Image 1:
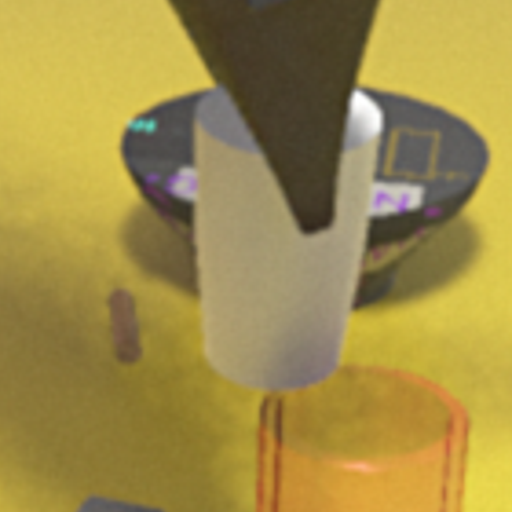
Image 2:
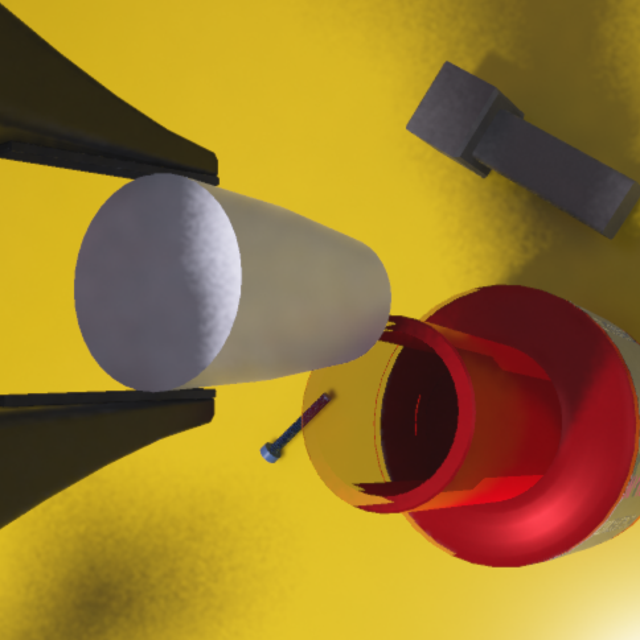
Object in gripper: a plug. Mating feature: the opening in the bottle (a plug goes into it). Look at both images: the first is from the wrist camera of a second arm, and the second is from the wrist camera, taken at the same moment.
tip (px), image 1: (272, 351)
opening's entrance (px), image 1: (364, 412)
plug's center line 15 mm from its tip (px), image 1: (277, 271)
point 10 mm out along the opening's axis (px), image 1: (367, 354)
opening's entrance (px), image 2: (383, 412)
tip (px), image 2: (334, 299)
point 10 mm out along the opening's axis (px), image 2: (351, 409)
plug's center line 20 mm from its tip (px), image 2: (261, 292)
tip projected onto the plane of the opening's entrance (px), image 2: (341, 301)
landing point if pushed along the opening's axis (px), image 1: (271, 363)
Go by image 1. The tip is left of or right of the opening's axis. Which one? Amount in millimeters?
15 mm left
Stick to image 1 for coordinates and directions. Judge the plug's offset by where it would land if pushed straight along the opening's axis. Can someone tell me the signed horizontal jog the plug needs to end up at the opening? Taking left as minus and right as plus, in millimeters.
+15 mm
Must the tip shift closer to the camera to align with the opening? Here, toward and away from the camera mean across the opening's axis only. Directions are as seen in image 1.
yes
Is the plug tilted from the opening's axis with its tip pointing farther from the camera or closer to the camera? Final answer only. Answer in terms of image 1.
farther
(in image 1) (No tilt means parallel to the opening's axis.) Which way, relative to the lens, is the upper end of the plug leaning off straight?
Toward the lens
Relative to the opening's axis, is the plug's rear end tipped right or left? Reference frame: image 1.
right
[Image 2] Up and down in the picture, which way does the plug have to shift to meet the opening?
Down
